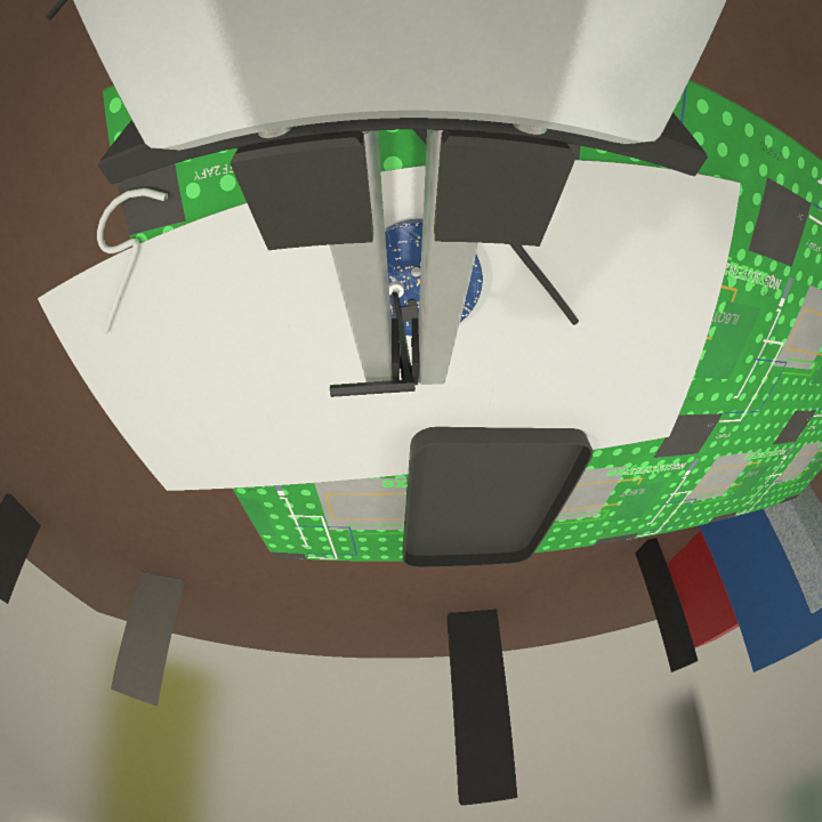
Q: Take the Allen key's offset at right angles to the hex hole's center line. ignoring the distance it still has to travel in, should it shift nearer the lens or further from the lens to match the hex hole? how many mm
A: further from the lens, 7.8 mm
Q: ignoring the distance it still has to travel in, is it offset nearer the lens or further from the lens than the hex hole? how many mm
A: nearer the lens, 7.8 mm
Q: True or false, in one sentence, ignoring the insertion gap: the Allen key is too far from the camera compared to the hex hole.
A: False, it is not too far from the camera.
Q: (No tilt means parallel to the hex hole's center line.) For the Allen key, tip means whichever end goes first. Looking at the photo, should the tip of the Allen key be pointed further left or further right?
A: It should be pointed further right.
